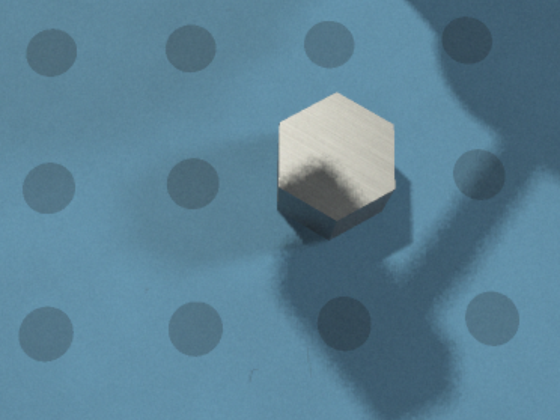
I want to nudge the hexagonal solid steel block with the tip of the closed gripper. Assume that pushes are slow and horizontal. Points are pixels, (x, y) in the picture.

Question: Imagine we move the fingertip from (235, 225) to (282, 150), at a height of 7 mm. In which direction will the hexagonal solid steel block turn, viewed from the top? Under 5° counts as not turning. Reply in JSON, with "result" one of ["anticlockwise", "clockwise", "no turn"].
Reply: {"result": "clockwise"}
